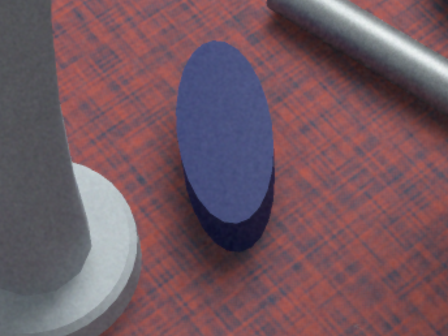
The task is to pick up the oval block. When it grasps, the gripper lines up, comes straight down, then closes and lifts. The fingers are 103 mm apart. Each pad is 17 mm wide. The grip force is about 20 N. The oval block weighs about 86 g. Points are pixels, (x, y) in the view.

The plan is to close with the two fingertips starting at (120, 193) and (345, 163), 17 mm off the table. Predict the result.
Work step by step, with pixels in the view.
Way in: clear.
The fingers overlap it by 12 mm from their tips.
Width at the pads: 41 mm
Once gripped, the pads press on it head-on.
Weight: about 86 g
Center of mass: (226, 144), 19 mm horizontally from the middle of where it's gripped
The pads can hold that.
Answer: It's held firmly, and lifts cleanly.
